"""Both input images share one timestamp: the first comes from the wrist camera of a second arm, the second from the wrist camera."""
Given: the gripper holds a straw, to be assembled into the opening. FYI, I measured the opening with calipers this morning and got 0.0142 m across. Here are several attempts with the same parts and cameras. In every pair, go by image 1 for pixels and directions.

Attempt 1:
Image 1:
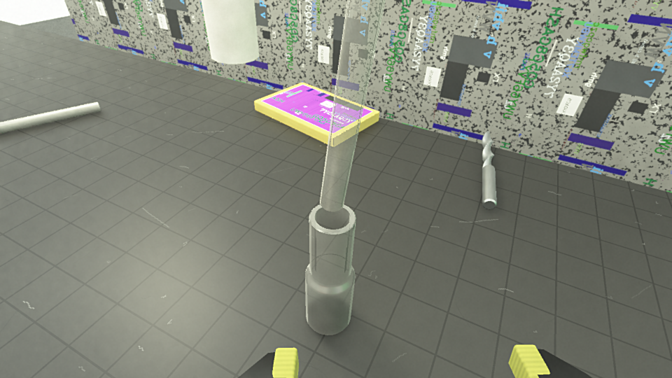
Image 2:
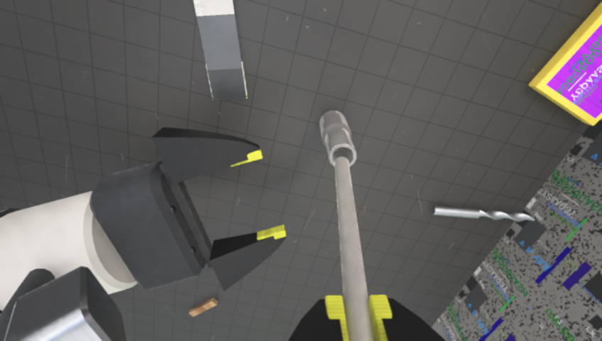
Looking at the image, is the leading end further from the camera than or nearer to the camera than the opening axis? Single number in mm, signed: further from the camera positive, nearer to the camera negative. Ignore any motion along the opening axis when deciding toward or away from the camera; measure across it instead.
-2.0
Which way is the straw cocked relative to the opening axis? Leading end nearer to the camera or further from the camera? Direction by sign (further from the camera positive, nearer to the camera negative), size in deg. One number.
5
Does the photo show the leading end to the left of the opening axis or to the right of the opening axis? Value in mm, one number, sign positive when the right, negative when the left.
-0.6
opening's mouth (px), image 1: (332, 216)
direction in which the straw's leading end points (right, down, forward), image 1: [-0.13, 0.72, 0.68]

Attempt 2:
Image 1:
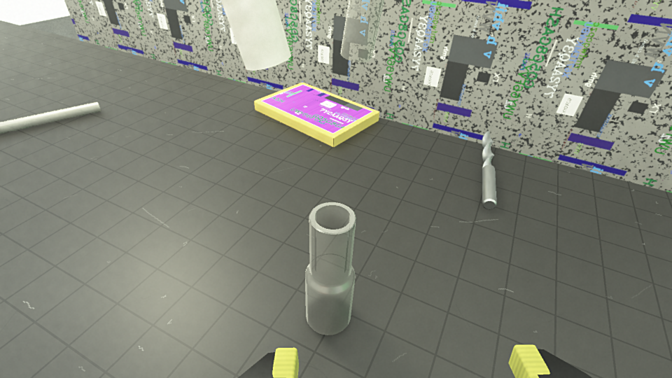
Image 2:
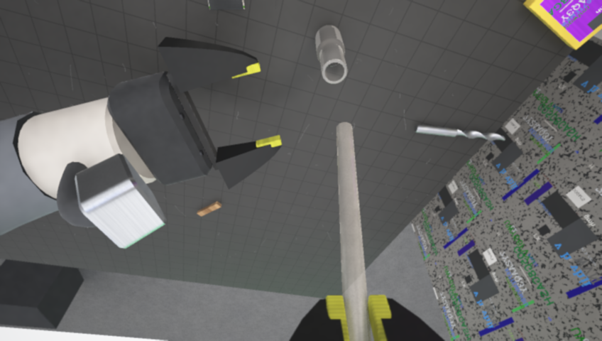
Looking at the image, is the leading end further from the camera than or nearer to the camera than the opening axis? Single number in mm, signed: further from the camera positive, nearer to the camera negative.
0.0
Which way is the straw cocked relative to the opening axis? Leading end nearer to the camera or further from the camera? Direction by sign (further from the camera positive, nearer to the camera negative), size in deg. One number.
4
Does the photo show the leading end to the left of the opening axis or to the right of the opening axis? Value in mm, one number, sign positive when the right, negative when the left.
4.6
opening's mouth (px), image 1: (332, 216)
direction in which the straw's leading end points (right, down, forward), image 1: [-0.14, 0.73, 0.67]

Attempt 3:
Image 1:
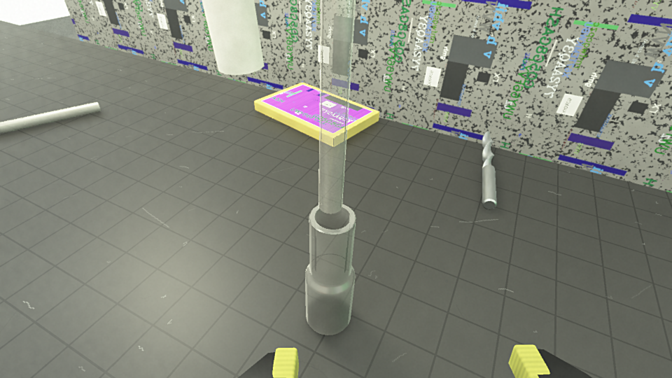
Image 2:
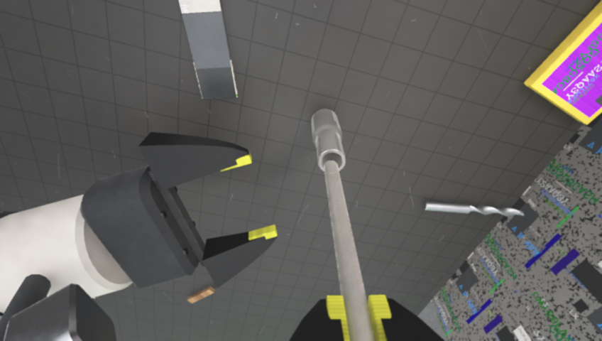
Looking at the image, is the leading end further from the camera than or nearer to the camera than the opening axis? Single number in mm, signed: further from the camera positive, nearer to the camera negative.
-1.3
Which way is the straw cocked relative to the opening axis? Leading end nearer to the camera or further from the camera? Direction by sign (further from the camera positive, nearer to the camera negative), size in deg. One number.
0
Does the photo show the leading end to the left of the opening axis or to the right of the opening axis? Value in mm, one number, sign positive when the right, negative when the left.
-1.0
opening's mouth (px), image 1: (332, 216)
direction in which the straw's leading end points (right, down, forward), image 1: [-0.04, 0.79, 0.62]

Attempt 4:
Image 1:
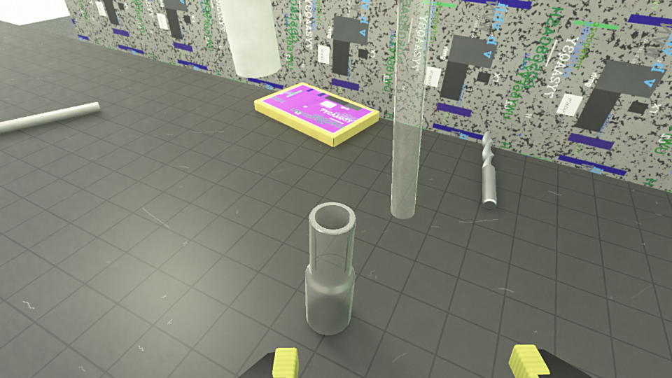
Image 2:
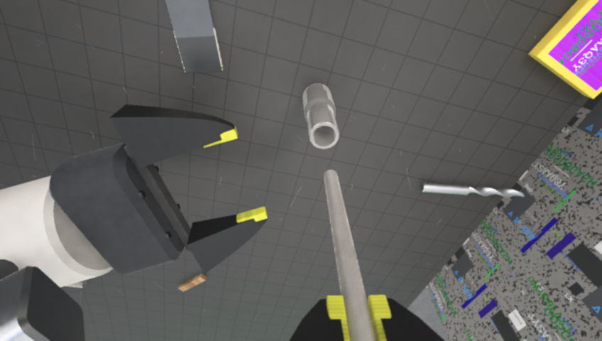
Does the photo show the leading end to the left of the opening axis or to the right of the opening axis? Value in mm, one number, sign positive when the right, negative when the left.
26.6
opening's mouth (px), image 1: (332, 216)
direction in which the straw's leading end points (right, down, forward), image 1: [0.07, 0.79, 0.61]

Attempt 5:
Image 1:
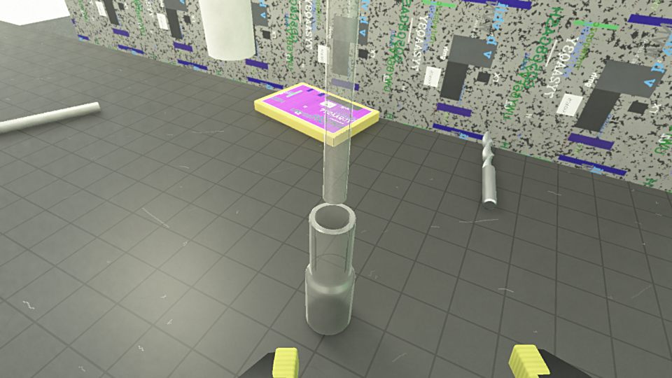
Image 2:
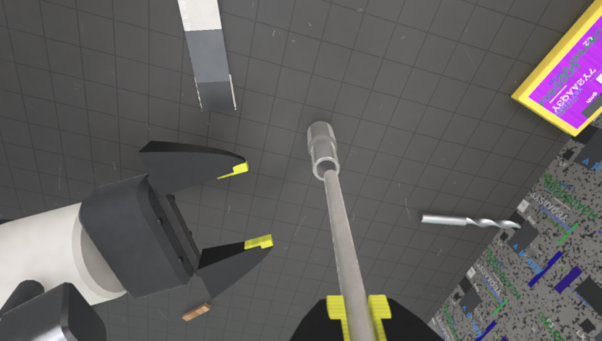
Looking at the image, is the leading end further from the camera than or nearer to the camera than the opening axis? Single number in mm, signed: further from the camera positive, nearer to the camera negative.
2.0
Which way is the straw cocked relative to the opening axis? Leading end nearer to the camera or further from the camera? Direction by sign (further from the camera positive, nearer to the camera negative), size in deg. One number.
0
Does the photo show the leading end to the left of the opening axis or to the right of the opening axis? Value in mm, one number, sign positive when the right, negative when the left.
0.4
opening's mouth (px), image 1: (332, 216)
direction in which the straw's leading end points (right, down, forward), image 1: [-0.04, 0.78, 0.62]
